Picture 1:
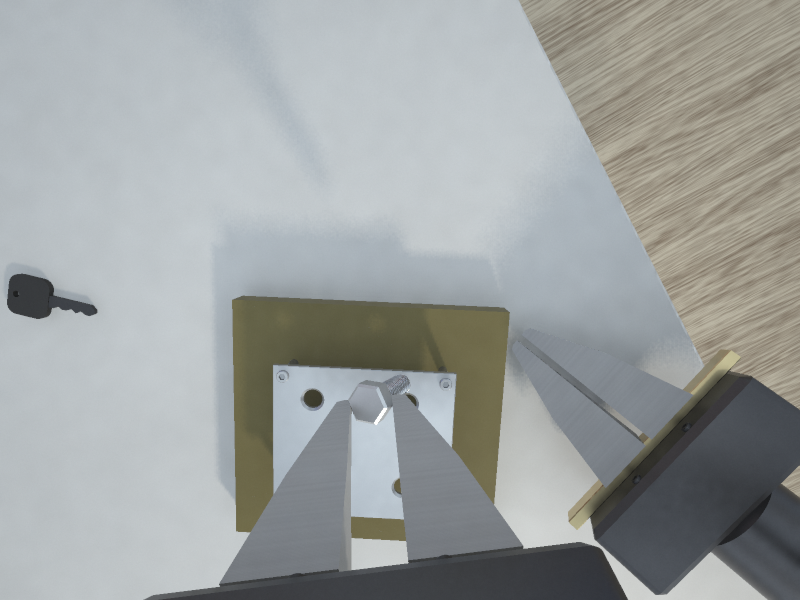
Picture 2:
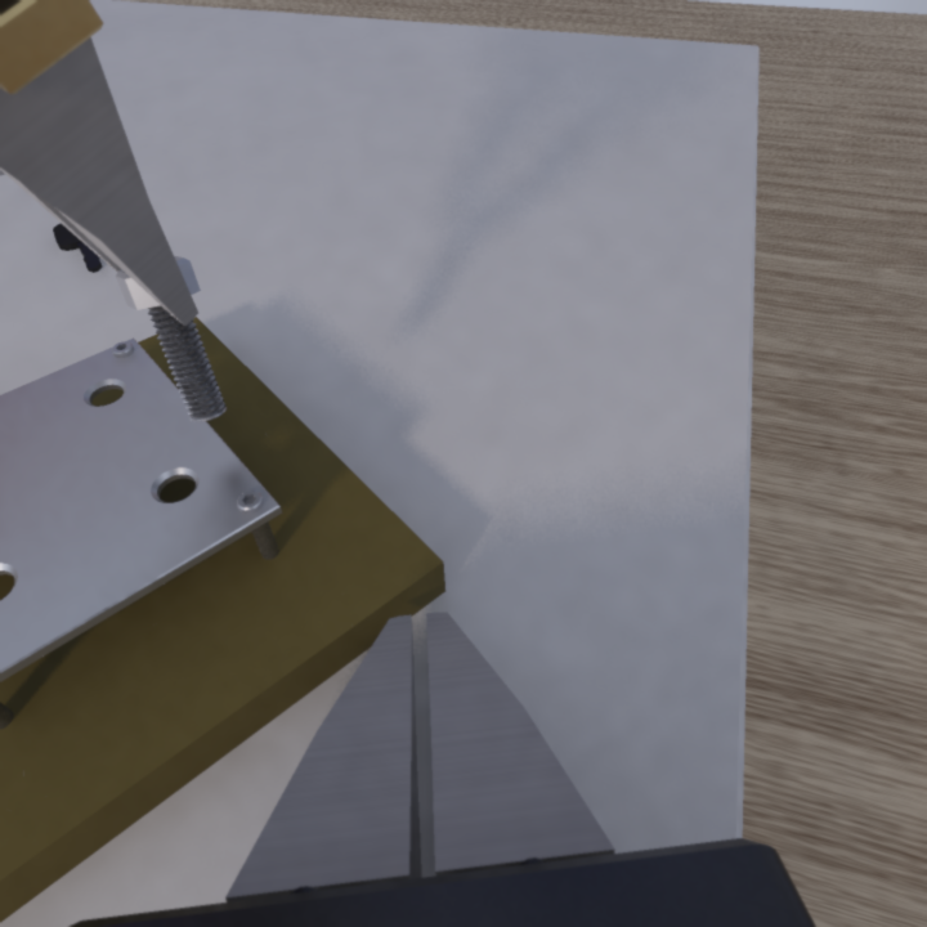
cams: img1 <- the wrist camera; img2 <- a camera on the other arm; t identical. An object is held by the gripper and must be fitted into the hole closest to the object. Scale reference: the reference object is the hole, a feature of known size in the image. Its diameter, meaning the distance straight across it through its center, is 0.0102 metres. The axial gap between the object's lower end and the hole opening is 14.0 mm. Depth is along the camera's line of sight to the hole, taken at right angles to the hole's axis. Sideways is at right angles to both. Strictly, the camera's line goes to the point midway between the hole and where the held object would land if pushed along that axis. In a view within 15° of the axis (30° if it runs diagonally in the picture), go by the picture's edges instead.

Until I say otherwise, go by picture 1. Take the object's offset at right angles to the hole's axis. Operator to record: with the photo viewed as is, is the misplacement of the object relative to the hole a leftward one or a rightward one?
Leftward

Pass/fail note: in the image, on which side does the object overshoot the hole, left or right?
Left

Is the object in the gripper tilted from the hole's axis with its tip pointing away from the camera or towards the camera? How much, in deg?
6° away

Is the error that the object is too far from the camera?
No

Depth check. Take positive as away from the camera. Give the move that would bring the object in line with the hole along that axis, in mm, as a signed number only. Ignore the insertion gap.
+16.1

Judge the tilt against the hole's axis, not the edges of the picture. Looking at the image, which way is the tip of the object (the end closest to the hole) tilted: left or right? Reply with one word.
right

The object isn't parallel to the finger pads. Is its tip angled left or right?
right
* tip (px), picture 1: (401, 383)
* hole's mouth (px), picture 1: (406, 404)
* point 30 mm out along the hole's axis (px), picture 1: (406, 429)
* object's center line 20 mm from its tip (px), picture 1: (385, 393)
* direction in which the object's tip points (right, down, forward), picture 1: [0.36, -0.03, 0.93]
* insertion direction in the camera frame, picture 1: [0.03, -0.15, 0.99]
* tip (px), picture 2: (208, 414)
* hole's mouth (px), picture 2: (175, 485)
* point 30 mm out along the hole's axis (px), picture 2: (132, 404)
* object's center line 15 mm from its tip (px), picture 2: (188, 361)
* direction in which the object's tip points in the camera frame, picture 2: [0.16, 0.86, 0.48]
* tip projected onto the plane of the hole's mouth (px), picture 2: (223, 449)
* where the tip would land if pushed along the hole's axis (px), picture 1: (402, 374)
